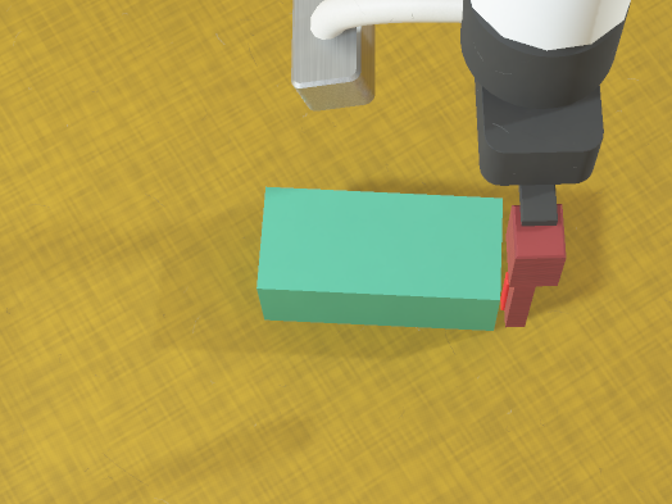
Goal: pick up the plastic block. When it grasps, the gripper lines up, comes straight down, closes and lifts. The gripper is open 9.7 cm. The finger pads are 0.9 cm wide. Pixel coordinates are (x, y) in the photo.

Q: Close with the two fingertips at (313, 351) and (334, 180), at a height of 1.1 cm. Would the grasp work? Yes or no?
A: Yes
